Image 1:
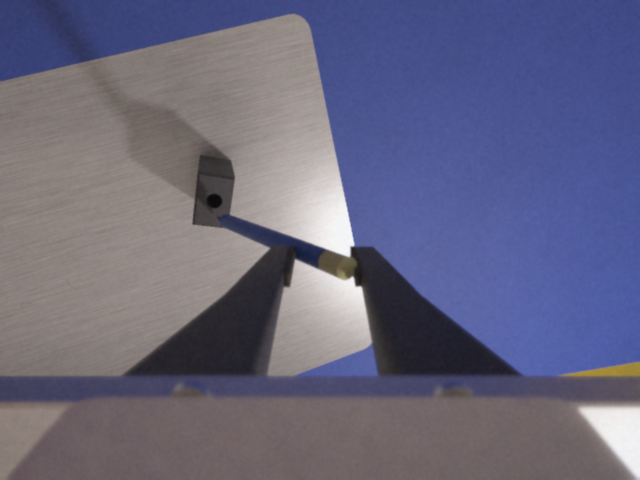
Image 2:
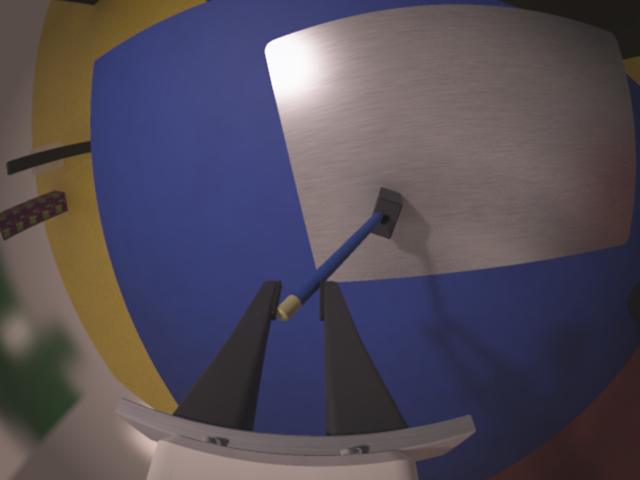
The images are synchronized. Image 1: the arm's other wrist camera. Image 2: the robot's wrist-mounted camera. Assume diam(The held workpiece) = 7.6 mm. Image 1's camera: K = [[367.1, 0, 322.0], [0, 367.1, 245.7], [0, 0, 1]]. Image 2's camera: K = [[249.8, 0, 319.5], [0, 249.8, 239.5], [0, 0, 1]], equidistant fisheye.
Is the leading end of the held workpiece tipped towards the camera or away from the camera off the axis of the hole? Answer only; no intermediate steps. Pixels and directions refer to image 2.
Towards

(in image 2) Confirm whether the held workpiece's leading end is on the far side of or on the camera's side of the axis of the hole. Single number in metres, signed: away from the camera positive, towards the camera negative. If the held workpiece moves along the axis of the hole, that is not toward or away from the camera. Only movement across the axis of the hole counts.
-0.0086

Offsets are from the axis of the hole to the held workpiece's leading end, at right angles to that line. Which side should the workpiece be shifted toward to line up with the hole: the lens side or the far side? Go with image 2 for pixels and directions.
the far side

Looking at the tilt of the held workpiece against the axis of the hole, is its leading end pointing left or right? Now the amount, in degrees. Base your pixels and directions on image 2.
19° right

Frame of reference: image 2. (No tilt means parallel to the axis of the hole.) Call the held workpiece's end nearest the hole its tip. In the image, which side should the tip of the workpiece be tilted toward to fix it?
Left
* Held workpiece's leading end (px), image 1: x=217, y=217
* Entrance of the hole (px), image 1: x=214, y=201
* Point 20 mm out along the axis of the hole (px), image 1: x=214, y=213
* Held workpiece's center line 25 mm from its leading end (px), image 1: x=233, y=223
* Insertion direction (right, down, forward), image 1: [-0.26, -0.41, 0.87]
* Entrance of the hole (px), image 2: x=384, y=219
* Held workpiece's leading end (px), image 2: x=384, y=210
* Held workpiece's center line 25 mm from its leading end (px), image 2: x=371, y=223
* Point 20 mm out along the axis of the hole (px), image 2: x=383, y=228
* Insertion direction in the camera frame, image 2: [0.26, -0.37, 0.89]
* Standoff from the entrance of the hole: 0.0031 m
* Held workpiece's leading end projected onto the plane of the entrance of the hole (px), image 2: x=384, y=209
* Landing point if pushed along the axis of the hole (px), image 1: x=217, y=215

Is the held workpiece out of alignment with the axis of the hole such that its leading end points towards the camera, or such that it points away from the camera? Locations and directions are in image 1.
Away

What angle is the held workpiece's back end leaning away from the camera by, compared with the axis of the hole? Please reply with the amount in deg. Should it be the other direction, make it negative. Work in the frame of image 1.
-12
